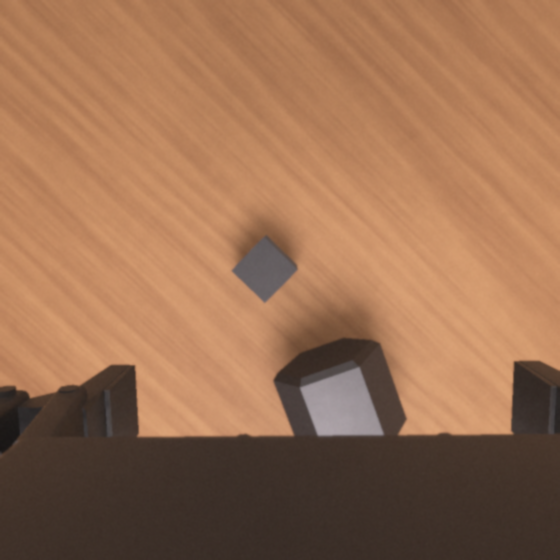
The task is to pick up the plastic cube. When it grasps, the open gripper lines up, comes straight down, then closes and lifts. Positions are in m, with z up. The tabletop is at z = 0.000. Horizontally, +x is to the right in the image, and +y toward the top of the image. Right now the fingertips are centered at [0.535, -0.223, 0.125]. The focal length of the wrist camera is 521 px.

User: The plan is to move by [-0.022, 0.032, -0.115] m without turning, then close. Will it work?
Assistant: Yes

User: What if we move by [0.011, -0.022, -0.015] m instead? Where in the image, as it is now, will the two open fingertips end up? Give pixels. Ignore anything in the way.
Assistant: [188, 446] and [523, 444]

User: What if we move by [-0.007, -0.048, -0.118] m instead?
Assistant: [193, 405] and [398, 404]

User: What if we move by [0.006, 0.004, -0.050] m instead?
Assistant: [191, 342] and [475, 339]
